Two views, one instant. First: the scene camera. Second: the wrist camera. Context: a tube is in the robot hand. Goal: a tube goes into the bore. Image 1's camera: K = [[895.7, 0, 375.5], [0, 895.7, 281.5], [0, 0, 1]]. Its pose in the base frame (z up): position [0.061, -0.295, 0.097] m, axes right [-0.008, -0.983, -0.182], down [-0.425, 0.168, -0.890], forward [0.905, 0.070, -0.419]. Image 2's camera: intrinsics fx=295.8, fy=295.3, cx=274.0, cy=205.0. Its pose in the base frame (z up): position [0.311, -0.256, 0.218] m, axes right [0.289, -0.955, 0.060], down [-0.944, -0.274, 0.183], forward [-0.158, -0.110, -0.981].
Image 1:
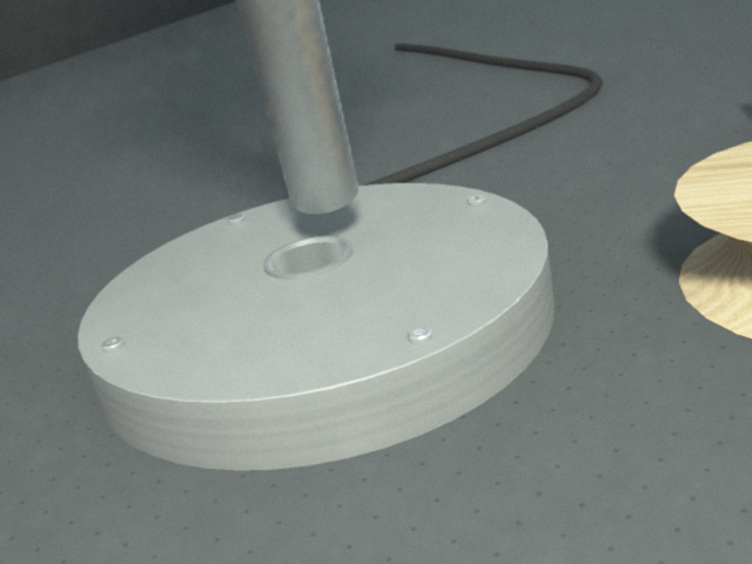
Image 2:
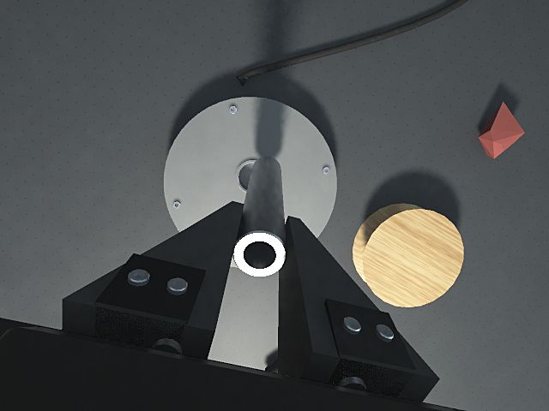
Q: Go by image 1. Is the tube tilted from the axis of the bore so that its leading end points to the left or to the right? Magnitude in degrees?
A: 1° right

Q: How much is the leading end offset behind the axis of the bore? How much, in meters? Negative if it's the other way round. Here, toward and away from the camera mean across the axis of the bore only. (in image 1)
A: 0.0076

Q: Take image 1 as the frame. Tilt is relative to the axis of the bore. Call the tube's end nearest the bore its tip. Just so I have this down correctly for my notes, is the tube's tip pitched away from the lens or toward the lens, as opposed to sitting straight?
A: Away

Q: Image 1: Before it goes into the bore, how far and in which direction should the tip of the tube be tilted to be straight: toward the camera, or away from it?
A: 14° toward the camera

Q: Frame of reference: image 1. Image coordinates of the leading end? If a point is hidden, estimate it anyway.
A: x=324, y=193

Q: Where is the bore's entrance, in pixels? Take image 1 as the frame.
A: x=307, y=254

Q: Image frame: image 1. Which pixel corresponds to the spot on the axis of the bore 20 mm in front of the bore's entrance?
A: x=291, y=188

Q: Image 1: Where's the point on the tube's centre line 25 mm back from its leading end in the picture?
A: x=305, y=115

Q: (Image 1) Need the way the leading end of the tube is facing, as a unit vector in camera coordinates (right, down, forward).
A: [0.17, 0.77, 0.62]

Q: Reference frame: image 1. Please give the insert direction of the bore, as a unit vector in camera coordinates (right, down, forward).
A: [0.18, 0.89, 0.42]

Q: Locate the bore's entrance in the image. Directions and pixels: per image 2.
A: x=253, y=177

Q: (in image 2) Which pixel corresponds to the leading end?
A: x=266, y=170

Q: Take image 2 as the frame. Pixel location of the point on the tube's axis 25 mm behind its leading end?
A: x=265, y=182

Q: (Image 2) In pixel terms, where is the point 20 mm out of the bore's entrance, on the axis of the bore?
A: x=252, y=180

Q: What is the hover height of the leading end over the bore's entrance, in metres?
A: 0.0139

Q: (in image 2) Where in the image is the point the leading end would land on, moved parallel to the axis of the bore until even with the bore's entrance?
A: x=266, y=169

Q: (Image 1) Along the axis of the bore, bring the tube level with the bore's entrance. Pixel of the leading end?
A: x=334, y=238

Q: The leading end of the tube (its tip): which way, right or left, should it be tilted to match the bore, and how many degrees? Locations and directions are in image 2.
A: Left, 3°
